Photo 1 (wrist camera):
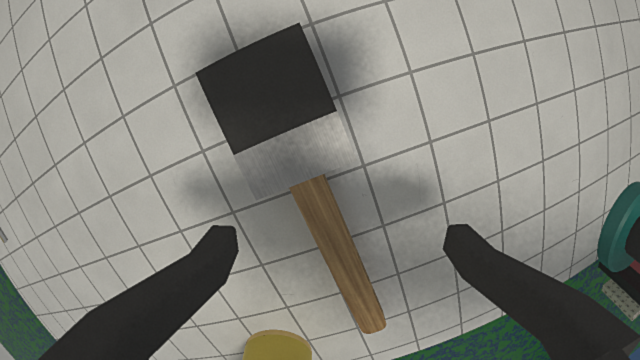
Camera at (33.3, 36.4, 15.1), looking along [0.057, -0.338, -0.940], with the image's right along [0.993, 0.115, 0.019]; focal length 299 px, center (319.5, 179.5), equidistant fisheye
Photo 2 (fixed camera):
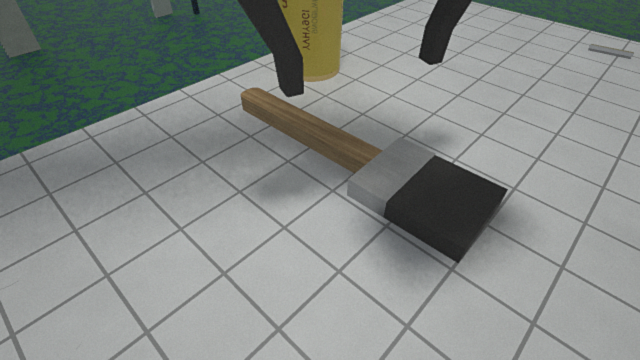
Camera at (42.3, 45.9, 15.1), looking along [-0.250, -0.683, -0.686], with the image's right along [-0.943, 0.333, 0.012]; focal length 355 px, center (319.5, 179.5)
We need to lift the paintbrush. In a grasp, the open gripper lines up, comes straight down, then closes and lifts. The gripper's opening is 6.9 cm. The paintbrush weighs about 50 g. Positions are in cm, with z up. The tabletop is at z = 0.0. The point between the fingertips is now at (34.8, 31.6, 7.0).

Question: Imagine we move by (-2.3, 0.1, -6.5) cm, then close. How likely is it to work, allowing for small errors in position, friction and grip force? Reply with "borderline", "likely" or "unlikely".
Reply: borderline
